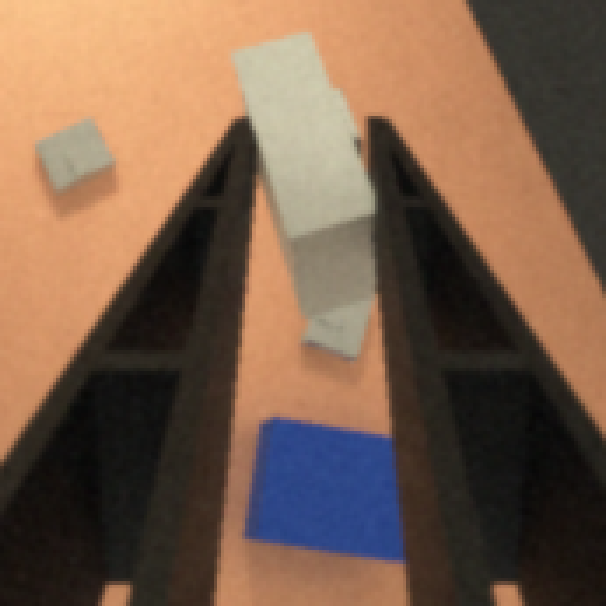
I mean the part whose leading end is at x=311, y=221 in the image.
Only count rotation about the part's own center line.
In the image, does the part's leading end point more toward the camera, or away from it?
Away
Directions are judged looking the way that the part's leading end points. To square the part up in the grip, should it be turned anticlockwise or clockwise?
Clockwise
